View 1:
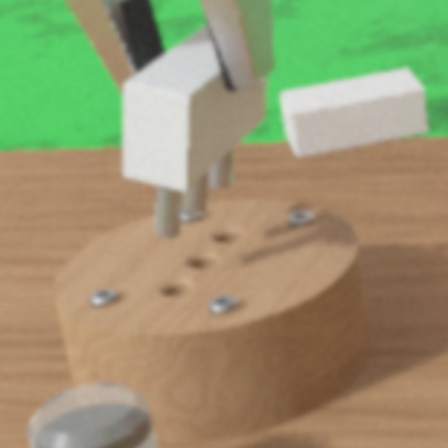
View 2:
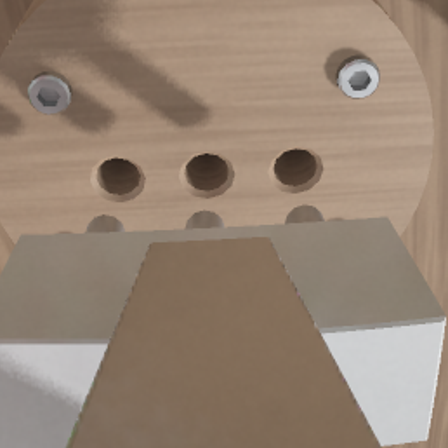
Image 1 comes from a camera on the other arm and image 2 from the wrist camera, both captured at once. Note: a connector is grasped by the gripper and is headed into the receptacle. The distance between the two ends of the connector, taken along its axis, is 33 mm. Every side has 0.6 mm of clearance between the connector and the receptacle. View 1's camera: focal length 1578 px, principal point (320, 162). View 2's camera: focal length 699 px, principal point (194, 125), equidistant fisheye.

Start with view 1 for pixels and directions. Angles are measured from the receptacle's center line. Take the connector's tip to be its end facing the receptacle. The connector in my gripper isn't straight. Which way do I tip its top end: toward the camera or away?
Away from the camera.
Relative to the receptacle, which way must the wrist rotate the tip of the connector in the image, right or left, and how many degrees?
Right, 11 degrees
